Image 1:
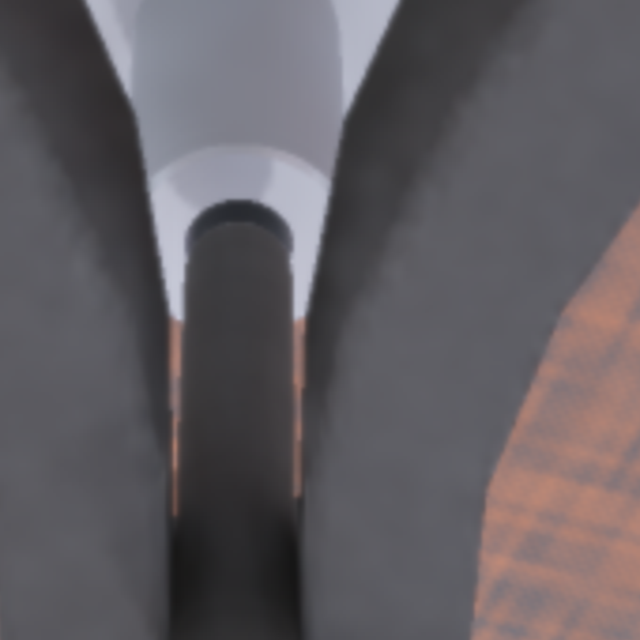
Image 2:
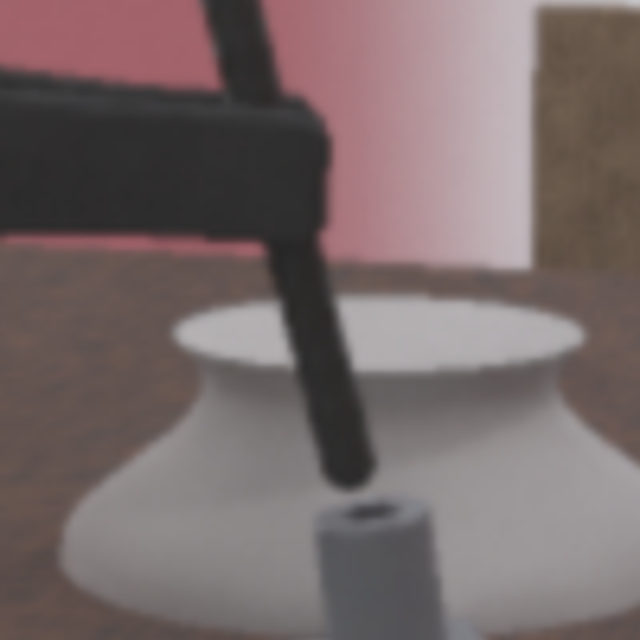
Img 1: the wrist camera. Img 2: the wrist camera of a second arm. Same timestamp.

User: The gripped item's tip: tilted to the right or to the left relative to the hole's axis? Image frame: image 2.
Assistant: Right
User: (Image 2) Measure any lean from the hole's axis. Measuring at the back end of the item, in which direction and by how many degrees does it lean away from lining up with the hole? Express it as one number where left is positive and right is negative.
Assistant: +6°
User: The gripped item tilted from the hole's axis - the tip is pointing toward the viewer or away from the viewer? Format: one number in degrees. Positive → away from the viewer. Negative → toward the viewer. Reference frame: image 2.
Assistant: 1
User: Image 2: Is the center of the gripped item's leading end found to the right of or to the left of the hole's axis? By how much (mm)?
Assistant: 1.3 mm left
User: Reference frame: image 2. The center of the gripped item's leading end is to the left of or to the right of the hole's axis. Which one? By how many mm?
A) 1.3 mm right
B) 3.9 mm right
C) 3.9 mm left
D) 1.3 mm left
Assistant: D
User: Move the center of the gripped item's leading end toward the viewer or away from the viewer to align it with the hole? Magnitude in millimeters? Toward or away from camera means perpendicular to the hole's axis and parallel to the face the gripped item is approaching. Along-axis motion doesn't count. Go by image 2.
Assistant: 0.1 mm away
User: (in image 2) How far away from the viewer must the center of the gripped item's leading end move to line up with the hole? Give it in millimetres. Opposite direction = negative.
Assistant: 0.1
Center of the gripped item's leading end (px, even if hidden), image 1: (238, 251)
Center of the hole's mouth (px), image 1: (239, 245)
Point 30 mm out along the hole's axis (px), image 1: (244, 605)
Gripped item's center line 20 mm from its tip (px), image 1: (236, 447)
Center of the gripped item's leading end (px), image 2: (354, 490)
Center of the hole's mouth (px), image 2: (371, 512)
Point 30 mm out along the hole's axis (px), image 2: (330, 213)
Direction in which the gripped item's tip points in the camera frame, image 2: [0.19, 0.88, 0.43]
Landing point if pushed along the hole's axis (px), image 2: (358, 513)
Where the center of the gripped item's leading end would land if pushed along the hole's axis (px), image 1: (238, 224)
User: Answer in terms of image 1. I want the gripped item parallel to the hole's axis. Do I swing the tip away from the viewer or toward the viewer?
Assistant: Toward
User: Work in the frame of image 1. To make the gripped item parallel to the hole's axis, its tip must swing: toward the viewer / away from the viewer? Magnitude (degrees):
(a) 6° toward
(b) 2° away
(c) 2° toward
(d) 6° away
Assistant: a
